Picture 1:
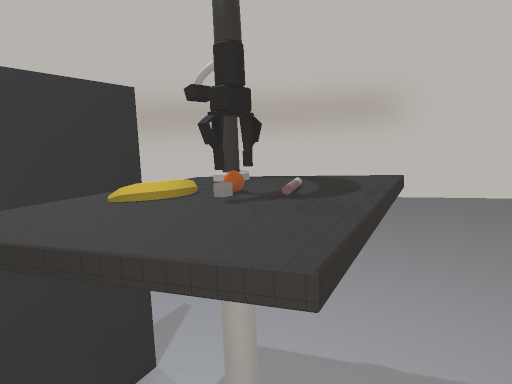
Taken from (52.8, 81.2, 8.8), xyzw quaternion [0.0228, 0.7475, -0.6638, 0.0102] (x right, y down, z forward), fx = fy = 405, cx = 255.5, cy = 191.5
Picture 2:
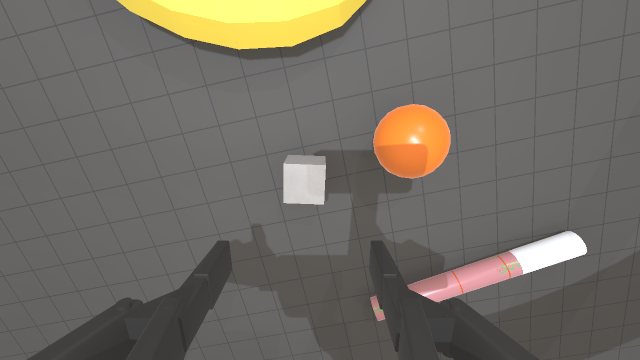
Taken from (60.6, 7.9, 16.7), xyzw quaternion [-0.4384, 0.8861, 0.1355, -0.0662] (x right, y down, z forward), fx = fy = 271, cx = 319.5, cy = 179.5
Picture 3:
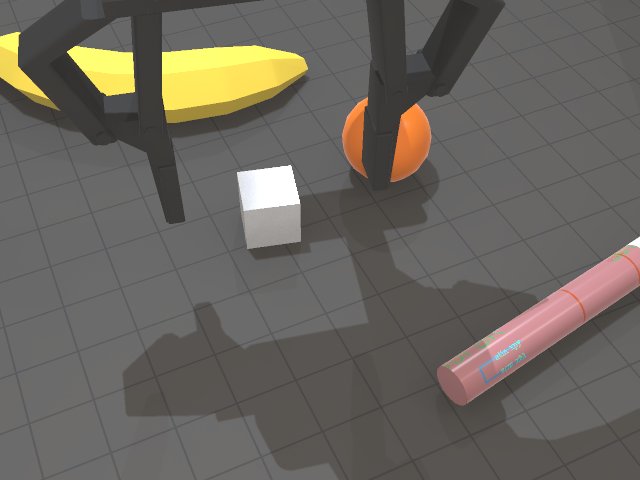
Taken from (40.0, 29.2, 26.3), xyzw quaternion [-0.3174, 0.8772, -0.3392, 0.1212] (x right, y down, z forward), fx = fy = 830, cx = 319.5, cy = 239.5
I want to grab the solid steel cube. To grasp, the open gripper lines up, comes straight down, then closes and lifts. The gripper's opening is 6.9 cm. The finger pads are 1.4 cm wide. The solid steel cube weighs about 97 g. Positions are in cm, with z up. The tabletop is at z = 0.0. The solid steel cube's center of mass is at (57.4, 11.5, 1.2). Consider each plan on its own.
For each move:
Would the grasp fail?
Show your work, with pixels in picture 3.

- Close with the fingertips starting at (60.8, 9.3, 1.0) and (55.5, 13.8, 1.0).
Open fingertips: (247, 149) and (265, 262)
Their height above the table: 1.0 cm
Way in: clear.
The fingers overlap it by 1.3 cm from their tips.
Width at the pads: 2.3 cm
Once gripped, the pads press on it head-on.
Weight: about 97 g
Center of mass: (269, 207), 0.7 cm horizontally from the middle of where it's gripped
The pads can hold that.
Answer: No

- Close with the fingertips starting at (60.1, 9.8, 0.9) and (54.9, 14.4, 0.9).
Open fingertips: (250, 164) and (268, 280)
Their height above the table: 0.9 cm
Way in: clear.
The fingers overlap it by 1.4 cm from their tips.
Width at the pads: 2.2 cm
Once gripped, the pads press on it head-on.
Weight: about 97 g
Center of mass: (269, 207), 0.7 cm horizontally from the middle of where it's gripped
The pads can hold that.
Answer: No
